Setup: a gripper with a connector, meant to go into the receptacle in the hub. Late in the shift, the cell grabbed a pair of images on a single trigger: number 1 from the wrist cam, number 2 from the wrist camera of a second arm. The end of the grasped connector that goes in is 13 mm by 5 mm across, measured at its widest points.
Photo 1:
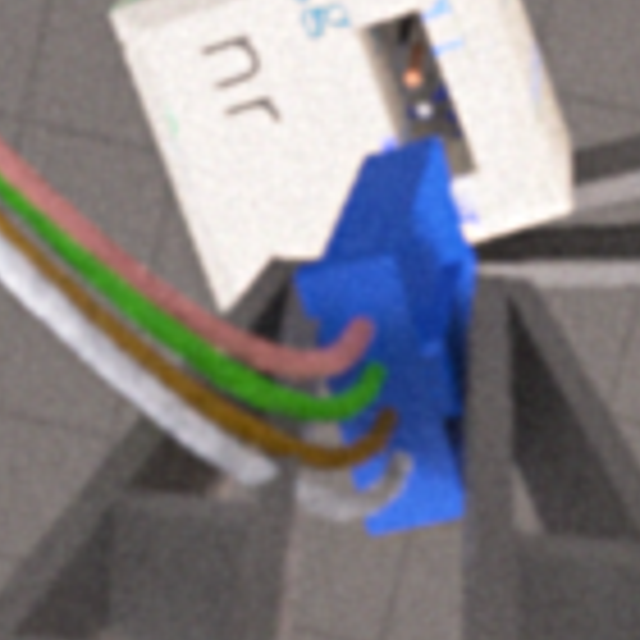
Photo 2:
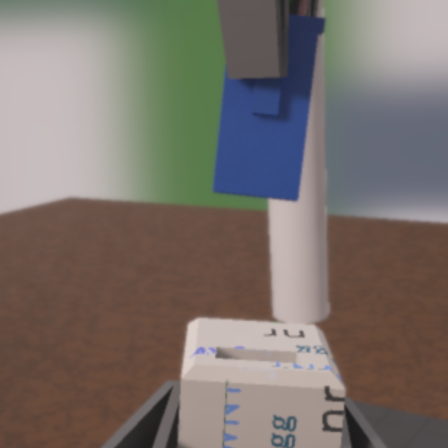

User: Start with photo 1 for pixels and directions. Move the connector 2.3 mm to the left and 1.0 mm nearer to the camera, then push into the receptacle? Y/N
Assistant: No. Swing the connector's tail end 3° to the right, pivoting on its leading end. Twist it 4° anticlockwise, as seen from its tail end. Then make that move, and slide it straight in.
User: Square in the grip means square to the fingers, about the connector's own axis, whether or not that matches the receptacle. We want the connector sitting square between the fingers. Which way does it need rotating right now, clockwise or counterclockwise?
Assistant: It needs rotating clockwise, by 20°.
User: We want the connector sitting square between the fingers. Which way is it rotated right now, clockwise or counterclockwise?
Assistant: Right now it's rotated counterclockwise, by 20°.
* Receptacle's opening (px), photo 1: (417, 100)
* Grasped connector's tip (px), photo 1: (429, 240)
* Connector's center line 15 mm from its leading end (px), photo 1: (404, 318)
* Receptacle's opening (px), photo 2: (257, 355)
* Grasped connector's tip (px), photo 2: (255, 195)
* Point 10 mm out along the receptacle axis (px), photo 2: (261, 295)
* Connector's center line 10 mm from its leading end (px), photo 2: (262, 130)
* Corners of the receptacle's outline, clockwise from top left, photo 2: (215, 346), (297, 351), (300, 363), (215, 358)
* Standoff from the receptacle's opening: 26.2 mm
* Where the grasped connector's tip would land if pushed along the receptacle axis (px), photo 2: (245, 357)
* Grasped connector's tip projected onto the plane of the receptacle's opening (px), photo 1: (445, 119)
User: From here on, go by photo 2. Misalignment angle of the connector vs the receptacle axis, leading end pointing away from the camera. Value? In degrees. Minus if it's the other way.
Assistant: -2
